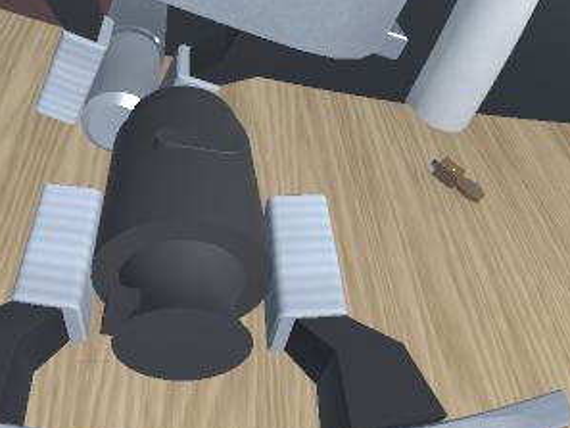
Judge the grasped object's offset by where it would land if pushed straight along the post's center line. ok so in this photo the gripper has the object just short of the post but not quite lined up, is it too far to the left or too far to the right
too far to the right
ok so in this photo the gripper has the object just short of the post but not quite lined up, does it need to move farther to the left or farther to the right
farther to the left
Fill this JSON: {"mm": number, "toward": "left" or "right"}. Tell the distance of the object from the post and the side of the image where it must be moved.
{"mm": 13.3, "toward": "left"}
